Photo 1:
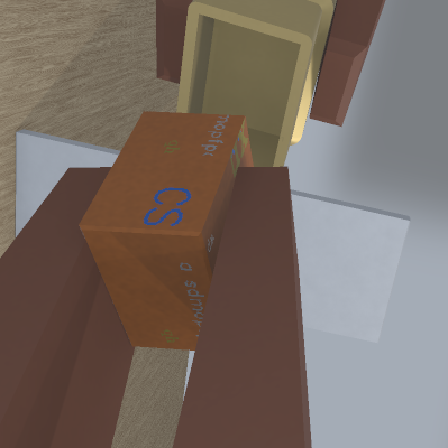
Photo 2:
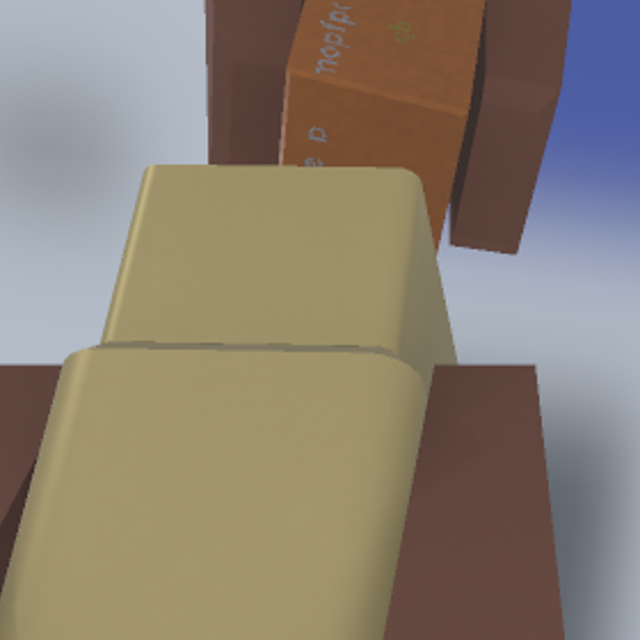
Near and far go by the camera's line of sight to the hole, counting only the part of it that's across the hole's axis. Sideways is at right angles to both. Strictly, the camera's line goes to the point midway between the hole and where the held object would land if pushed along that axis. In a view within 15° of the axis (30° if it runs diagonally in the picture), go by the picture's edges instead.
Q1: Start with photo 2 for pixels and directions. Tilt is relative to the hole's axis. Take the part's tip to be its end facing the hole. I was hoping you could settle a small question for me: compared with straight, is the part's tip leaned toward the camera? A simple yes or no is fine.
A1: Yes
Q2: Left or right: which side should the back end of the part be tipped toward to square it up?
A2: Left
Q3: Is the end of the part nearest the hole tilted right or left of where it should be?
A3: left
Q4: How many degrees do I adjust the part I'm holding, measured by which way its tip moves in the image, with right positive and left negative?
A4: 2°
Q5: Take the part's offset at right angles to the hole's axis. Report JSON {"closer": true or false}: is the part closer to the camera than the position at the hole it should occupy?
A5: {"closer": false}
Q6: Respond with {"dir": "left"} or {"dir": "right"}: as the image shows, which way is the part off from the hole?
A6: {"dir": "right"}
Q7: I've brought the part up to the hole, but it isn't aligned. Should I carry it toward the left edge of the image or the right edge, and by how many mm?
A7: The left edge, 1.8 mm
